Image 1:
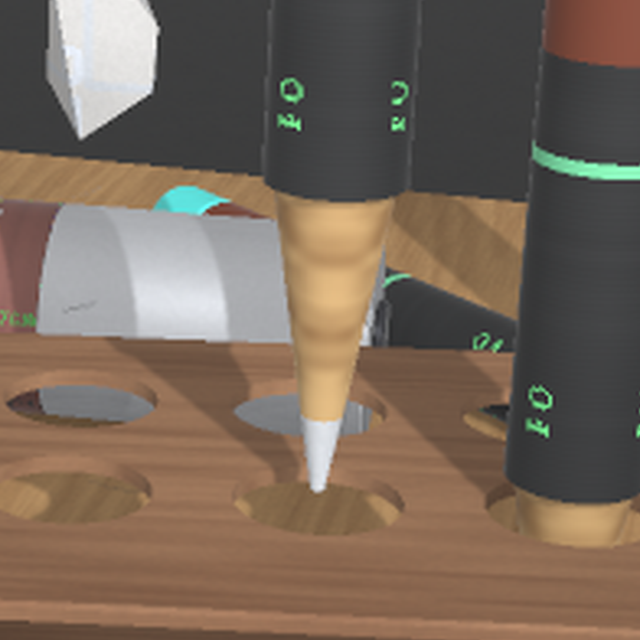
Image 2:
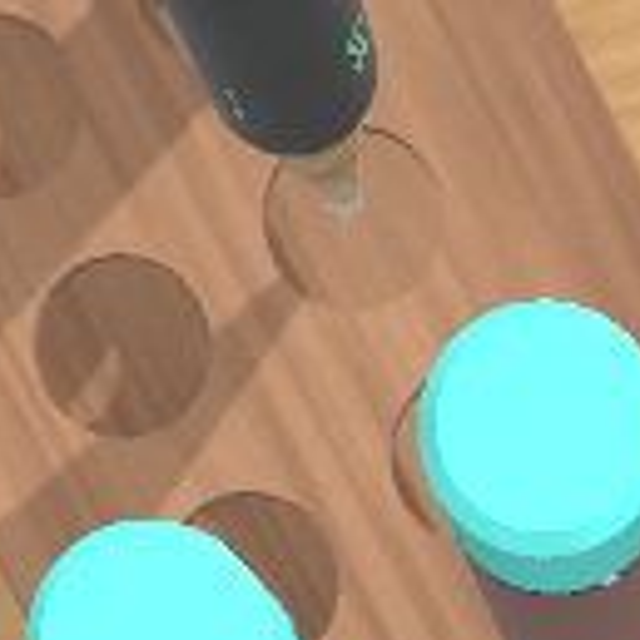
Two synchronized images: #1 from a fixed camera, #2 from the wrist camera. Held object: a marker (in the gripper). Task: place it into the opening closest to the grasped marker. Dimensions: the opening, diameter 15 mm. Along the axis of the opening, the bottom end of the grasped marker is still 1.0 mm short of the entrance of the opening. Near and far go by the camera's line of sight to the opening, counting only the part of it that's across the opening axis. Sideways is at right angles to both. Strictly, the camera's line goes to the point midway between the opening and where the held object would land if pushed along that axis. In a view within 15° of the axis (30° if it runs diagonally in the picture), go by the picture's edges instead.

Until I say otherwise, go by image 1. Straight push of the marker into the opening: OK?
Yes. It's lined up and straight, so guide it straight in.

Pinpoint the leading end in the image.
(317, 488)

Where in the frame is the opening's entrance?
(317, 499)

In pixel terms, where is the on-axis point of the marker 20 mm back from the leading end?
(330, 270)

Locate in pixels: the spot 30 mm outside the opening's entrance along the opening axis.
(338, 168)

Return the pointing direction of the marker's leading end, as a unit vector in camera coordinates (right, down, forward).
[-0.01, 0.94, 0.34]

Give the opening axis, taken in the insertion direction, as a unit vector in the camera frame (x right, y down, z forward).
[-0.01, 0.94, 0.34]

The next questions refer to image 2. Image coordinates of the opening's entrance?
(352, 217)

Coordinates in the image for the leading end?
(350, 214)

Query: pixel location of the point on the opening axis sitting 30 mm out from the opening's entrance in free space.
(287, 57)

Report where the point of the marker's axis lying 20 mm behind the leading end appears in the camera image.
(309, 113)

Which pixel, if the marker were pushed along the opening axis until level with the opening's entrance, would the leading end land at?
(352, 218)

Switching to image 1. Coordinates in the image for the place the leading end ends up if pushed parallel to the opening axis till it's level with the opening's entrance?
(316, 499)
